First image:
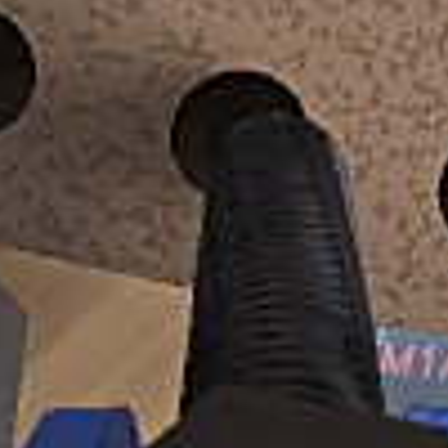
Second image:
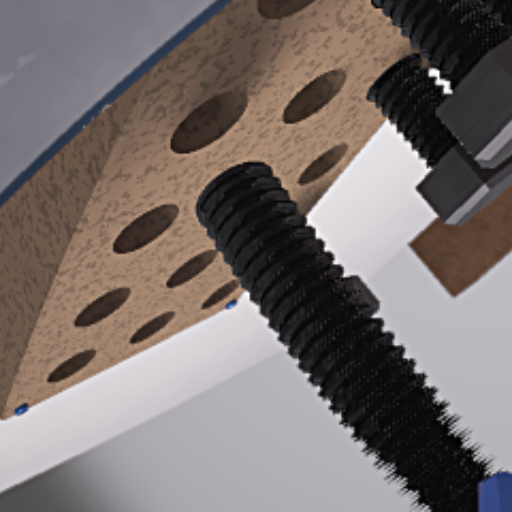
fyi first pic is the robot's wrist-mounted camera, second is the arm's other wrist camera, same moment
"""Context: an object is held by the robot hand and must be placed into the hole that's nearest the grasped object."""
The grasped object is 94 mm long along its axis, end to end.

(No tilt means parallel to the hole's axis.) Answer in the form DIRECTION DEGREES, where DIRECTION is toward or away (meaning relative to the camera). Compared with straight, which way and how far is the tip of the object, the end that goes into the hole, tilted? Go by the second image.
away 9
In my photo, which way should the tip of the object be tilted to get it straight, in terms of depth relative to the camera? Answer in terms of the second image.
Toward the camera
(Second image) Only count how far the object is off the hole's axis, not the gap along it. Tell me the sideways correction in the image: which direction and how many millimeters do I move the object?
Right, 3.7 mm
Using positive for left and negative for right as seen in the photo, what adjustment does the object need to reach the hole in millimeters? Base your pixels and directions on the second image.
-3.7 mm
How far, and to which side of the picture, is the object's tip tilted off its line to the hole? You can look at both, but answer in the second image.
2° to the right
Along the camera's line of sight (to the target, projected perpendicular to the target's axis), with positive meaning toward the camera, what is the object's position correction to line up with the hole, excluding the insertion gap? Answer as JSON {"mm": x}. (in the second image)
{"mm": 1.5}
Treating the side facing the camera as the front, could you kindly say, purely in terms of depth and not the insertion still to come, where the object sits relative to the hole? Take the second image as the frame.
Behind it
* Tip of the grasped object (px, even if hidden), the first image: [278, 176]
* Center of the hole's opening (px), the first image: [239, 137]
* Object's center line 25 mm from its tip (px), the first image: [279, 255]
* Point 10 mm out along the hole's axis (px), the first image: [248, 153]
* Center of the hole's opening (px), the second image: [209, 122]
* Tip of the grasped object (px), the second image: [232, 189]
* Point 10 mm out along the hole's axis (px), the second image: [241, 166]
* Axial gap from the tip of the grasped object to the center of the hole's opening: 11.9 mm
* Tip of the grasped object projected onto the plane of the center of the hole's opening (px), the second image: [195, 137]
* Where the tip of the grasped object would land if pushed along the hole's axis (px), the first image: [266, 156]
